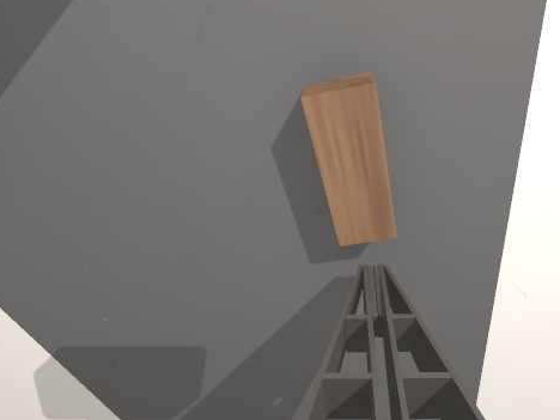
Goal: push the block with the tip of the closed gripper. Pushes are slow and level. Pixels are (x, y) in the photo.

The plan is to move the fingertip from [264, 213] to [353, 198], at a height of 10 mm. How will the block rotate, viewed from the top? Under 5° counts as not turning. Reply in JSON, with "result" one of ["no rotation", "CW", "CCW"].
{"result": "CCW"}
